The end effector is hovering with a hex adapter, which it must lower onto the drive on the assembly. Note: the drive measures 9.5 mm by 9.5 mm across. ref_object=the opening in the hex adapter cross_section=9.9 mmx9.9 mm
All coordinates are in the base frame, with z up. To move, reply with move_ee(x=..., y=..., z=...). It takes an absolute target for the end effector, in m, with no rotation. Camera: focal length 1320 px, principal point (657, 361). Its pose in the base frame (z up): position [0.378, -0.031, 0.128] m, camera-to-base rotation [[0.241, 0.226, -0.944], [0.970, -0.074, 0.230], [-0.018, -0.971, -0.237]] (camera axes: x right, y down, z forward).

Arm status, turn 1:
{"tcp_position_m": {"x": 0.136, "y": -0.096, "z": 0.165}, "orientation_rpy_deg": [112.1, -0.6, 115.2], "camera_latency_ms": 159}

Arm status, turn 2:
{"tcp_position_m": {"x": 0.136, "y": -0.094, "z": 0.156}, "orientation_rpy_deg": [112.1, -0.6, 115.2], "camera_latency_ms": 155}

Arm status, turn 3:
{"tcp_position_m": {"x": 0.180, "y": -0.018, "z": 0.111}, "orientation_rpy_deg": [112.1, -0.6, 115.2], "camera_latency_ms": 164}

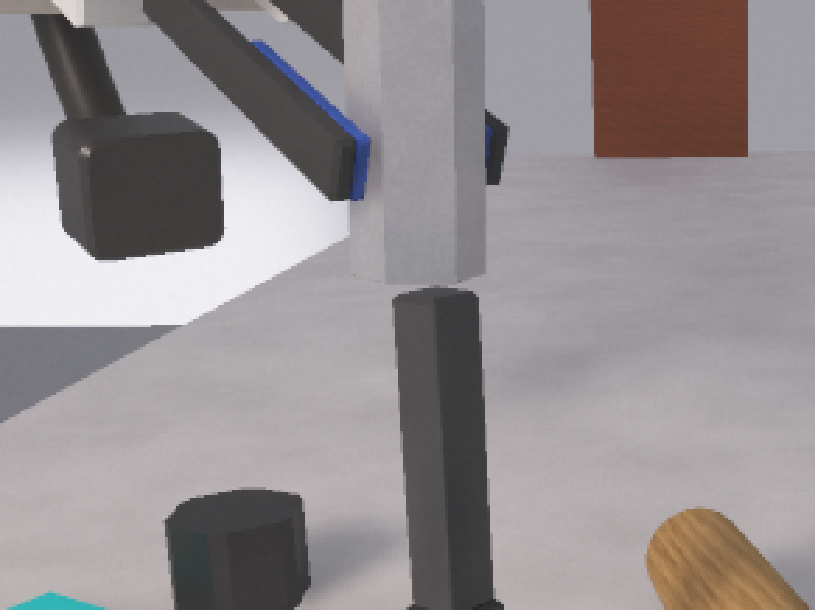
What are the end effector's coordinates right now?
{"x": 0.180, "y": -0.018, "z": 0.111}

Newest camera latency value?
164 ms

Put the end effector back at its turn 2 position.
move_ee(x=0.136, y=-0.094, z=0.156)
